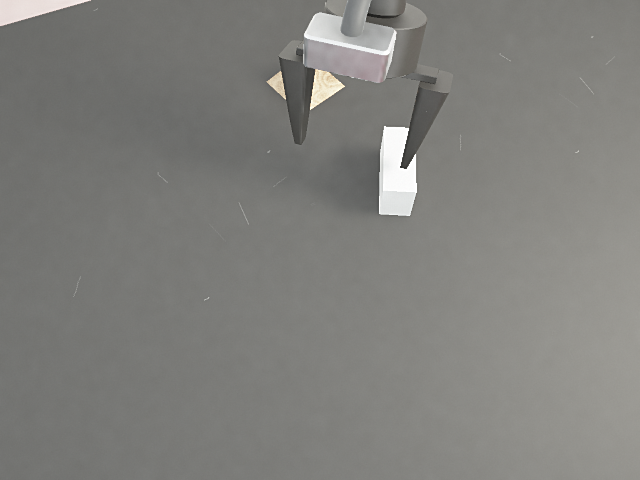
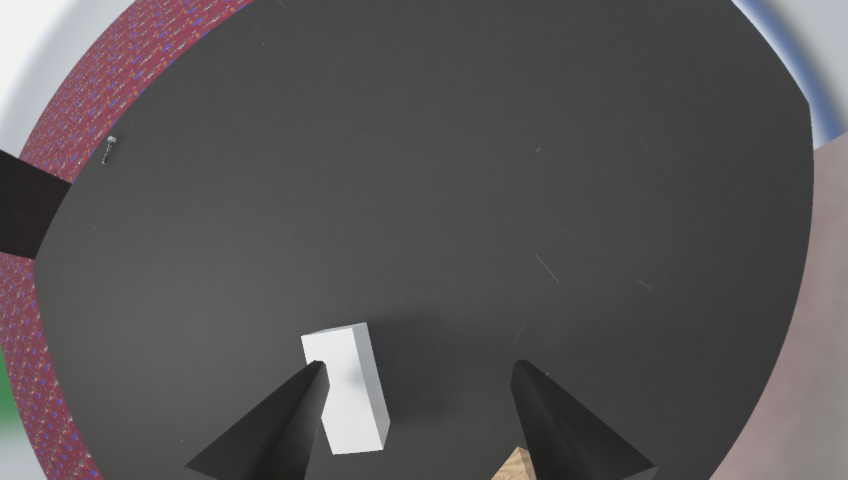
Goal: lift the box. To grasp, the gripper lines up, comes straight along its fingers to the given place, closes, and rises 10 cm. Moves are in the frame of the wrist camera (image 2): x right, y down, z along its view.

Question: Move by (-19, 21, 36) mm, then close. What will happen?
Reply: It's held firmly, and lifts cleanly.
